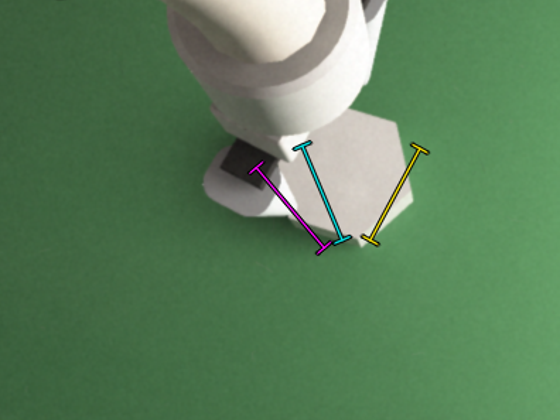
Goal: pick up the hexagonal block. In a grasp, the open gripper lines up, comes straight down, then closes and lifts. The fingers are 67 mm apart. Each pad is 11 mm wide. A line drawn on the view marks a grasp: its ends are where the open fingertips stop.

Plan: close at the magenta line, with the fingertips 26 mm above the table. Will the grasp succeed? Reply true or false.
false
